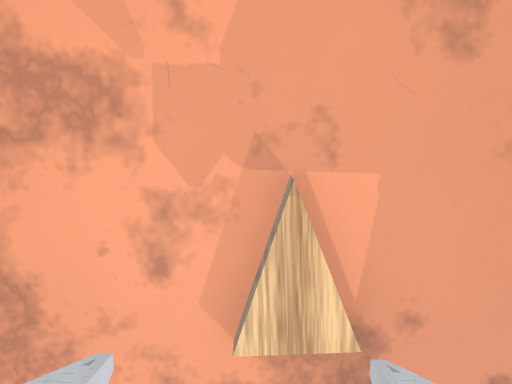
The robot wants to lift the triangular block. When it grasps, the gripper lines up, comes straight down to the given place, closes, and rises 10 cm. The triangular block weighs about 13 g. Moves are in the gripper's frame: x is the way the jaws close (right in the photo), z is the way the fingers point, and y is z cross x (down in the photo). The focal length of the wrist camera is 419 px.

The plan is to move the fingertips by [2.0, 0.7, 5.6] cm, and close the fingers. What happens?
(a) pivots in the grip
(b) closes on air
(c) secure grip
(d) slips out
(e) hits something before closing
c

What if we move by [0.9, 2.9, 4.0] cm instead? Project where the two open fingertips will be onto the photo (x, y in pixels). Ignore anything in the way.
[175, 366] and [355, 370]

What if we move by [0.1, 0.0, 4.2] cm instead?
[153, 291] and [339, 296]

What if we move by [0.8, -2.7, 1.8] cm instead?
[159, 238] and [388, 244]

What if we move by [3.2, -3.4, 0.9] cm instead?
[242, 227] and [491, 234]

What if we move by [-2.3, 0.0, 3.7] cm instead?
[79, 295] and [273, 300]

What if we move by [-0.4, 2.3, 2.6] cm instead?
[129, 378] and [331, 383]
